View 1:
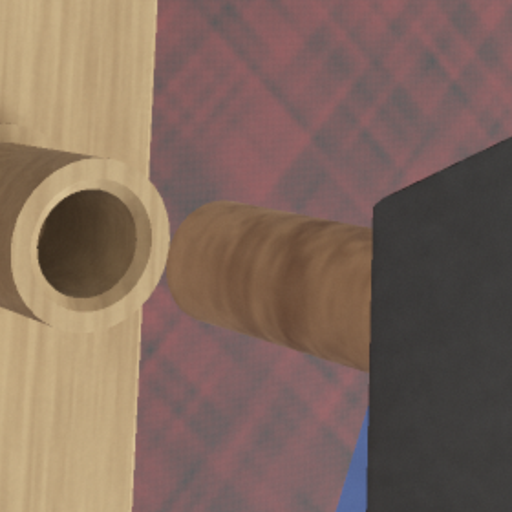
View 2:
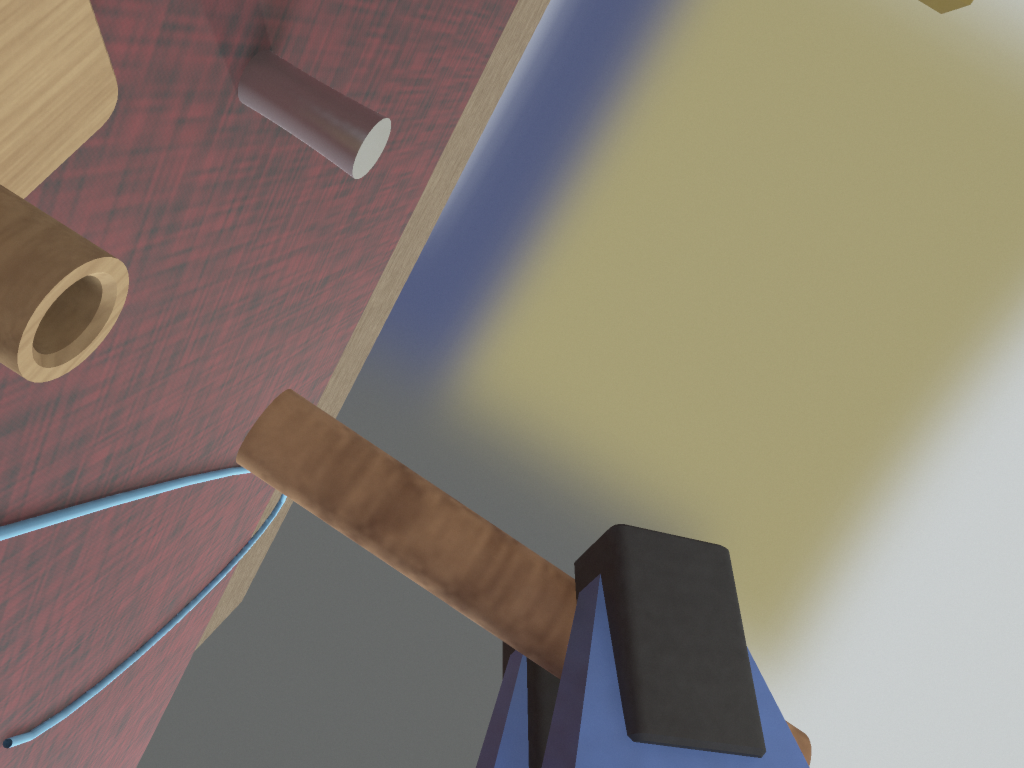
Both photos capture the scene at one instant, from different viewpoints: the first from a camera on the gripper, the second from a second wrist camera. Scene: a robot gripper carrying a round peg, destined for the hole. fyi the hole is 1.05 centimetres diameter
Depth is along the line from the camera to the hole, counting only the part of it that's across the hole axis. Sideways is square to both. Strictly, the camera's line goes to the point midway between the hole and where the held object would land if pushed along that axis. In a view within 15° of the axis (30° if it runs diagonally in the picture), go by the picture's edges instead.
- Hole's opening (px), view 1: [92, 244]
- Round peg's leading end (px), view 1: [218, 260]
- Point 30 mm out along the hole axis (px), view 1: [249, 286]
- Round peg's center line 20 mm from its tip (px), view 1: [359, 296]
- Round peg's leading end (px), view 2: [264, 425]
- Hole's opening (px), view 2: [76, 320]
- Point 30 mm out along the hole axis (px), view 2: [298, 462]
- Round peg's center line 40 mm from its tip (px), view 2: [558, 622]
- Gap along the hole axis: 24 mm
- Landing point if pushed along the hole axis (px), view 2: [85, 311]
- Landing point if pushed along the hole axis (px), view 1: [94, 229]
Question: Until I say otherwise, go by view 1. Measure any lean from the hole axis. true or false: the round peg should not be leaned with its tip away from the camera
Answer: false
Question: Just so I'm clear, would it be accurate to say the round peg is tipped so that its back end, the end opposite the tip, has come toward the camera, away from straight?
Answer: No
